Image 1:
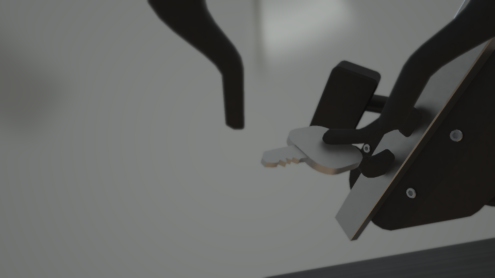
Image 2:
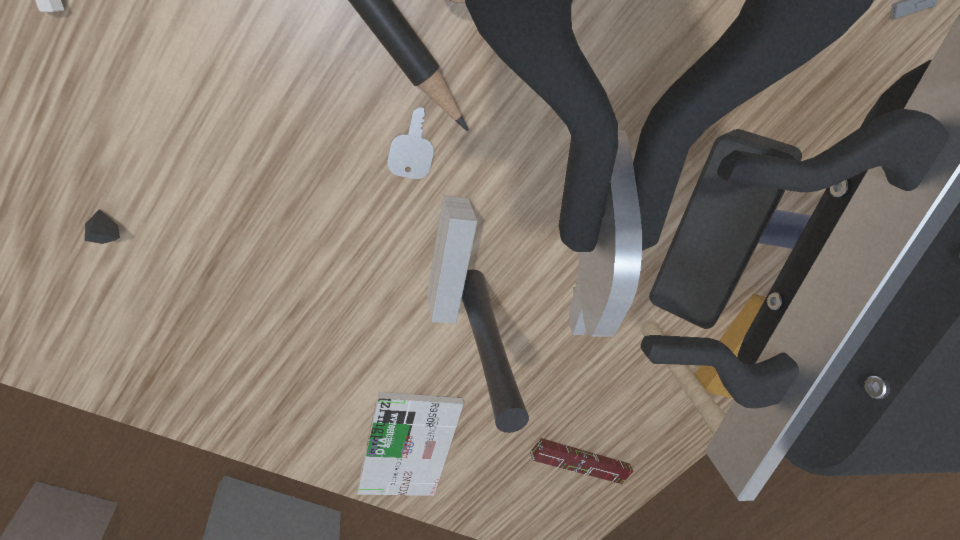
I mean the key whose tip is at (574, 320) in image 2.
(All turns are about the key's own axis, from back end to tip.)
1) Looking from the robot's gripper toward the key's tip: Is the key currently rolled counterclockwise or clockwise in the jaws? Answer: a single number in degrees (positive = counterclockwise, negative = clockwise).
-1

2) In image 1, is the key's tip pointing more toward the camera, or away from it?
Toward
